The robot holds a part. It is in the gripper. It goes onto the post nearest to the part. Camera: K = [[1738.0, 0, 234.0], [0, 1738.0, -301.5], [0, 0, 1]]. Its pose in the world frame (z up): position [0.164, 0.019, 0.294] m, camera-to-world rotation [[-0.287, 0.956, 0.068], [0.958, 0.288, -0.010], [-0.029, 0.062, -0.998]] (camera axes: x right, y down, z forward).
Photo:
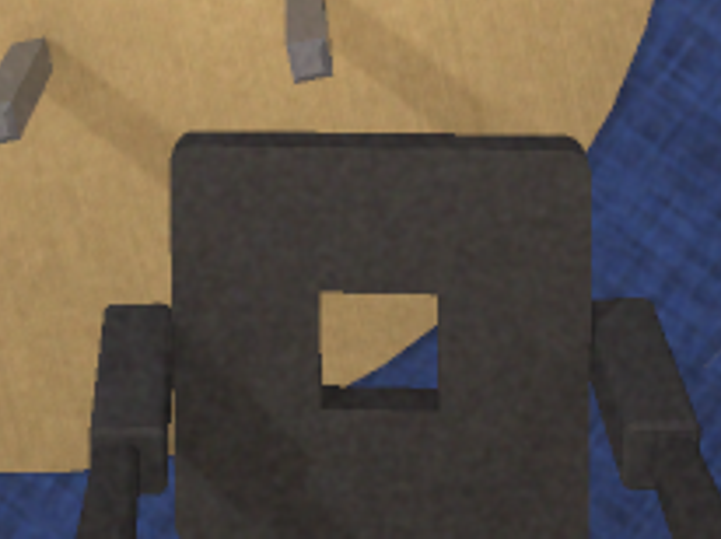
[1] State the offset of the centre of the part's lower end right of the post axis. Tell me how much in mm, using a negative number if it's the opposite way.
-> 6
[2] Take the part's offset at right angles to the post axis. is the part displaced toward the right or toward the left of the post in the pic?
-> toward the right
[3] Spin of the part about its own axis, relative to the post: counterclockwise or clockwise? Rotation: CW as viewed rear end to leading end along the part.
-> clockwise
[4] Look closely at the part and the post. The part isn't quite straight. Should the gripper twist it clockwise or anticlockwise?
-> anticlockwise
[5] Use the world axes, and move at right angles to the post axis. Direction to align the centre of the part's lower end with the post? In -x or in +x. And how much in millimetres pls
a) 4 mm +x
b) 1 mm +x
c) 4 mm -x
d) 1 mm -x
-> c
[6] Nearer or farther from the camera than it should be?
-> farther
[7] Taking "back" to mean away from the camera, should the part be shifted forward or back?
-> forward
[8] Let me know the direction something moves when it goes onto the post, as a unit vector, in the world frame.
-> [0.00, 0.00, -1.00]
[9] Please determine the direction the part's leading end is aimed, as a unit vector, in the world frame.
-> [-0.03, 0.05, -1.00]
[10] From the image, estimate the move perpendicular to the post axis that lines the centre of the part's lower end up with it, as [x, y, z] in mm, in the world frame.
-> [-3.5, -7.5, 0.0]
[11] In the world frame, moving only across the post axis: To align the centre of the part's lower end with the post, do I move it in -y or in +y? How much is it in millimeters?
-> 7 mm -y
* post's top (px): [309, 62]
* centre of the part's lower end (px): [379, 330]
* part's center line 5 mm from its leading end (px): [379, 351]
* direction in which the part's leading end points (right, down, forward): [0.08, -0.07, 0.99]
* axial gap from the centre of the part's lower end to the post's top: 85 mm
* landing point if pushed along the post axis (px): [349, 98]
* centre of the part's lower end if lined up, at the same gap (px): [321, 278]
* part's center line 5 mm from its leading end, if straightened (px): [381, 350]
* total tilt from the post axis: 3 deg
